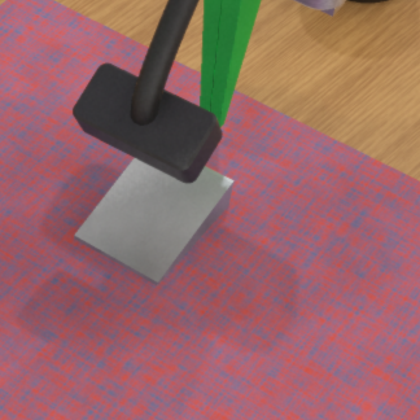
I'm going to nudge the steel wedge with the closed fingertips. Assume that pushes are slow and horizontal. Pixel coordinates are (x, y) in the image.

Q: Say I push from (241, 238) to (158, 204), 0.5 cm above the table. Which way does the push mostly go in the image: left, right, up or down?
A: left

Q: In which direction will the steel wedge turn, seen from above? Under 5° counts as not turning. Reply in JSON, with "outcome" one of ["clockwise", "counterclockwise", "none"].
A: {"outcome": "none"}
